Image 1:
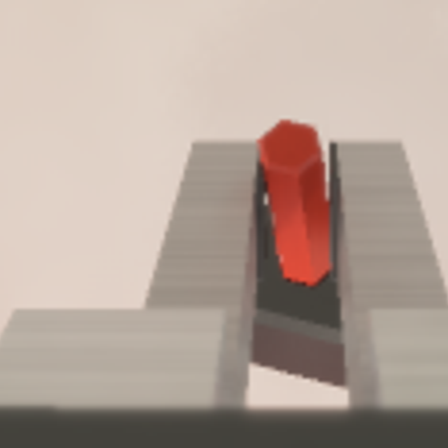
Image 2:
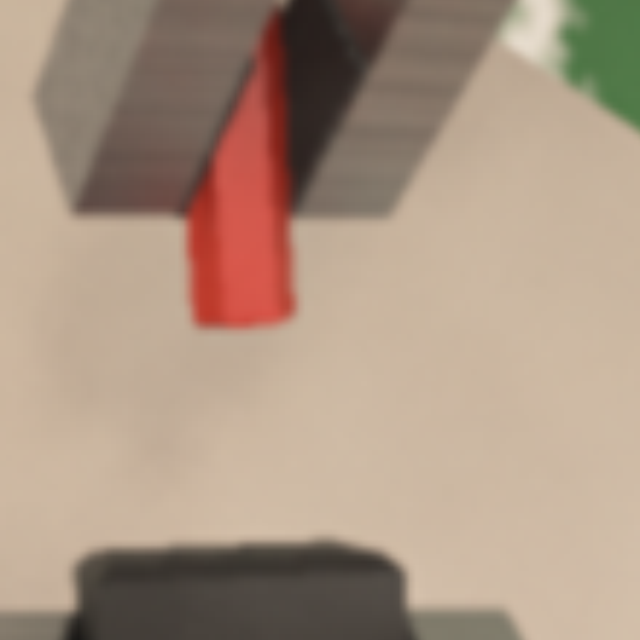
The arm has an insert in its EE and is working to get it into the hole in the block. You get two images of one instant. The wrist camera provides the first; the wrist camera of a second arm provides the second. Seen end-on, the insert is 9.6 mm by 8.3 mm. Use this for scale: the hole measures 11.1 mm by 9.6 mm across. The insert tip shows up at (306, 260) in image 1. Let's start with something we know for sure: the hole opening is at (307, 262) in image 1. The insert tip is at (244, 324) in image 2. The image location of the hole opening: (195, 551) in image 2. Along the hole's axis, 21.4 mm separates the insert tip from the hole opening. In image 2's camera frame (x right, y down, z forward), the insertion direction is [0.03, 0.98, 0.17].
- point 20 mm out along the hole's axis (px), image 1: (309, 195)
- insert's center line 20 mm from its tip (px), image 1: (297, 197)
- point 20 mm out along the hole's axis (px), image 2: (188, 347)
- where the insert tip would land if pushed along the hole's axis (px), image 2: (251, 557)
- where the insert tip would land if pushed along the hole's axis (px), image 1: (304, 328)
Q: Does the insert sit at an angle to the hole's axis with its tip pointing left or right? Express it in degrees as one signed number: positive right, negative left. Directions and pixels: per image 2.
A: +2
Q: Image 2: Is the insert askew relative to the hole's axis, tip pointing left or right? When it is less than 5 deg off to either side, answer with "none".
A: none
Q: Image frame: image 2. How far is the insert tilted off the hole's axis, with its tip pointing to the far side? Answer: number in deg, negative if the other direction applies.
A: +8
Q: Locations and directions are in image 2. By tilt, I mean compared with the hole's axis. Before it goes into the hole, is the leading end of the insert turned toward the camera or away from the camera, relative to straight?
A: away
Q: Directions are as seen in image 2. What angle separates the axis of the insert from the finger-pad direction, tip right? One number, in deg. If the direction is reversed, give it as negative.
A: +4
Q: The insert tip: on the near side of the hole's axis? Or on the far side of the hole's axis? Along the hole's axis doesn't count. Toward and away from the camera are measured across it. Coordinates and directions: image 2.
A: near side
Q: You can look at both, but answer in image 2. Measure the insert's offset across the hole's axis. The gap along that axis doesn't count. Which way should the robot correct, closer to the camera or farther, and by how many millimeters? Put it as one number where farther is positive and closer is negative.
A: +12.7 mm
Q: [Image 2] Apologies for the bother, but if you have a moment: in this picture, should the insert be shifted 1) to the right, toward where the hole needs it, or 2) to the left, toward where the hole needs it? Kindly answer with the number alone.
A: 2
